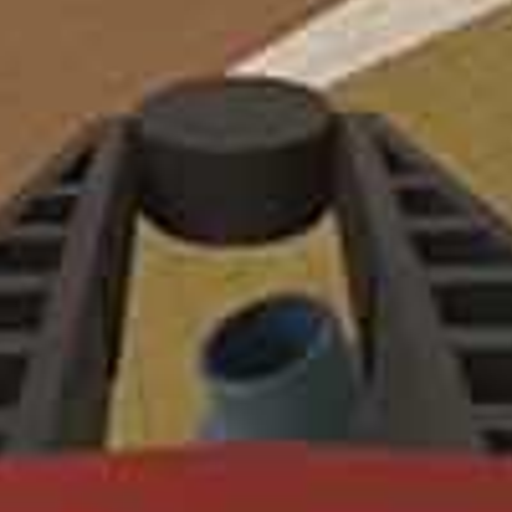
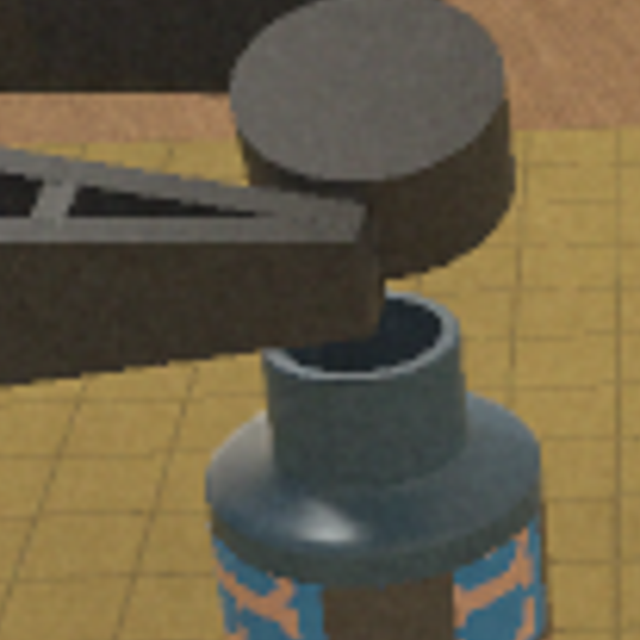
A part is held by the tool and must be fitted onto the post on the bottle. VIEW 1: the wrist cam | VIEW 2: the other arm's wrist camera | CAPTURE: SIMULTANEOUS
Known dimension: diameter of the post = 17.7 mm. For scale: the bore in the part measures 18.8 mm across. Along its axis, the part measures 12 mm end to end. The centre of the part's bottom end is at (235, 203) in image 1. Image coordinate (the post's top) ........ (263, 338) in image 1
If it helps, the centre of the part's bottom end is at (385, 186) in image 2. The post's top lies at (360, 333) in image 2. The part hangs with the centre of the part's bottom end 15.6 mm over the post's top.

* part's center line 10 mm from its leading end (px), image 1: (233, 123)
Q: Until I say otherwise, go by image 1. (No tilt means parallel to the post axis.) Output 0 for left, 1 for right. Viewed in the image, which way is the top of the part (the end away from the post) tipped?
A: 1
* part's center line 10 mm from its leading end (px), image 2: (370, 97)
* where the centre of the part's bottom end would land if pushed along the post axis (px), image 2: (400, 351)
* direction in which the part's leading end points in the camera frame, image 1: [0.05, 0.91, 0.40]
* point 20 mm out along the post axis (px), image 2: (338, 121)
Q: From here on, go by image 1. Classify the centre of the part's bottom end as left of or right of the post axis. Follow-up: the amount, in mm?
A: right, 3.6 mm
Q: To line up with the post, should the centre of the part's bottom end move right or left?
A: left
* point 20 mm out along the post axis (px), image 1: (197, 199)
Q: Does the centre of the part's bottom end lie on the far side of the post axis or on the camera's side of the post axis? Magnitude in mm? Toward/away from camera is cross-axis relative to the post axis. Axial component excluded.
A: far side, 3.7 mm
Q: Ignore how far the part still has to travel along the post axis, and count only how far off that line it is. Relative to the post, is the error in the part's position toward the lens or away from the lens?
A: Away from the lens
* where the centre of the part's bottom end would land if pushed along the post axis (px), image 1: (284, 309)
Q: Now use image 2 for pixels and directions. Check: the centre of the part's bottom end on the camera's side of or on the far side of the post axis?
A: camera's side
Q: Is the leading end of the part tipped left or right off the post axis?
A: right
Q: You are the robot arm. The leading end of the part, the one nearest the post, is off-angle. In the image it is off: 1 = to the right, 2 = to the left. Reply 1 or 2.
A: 1
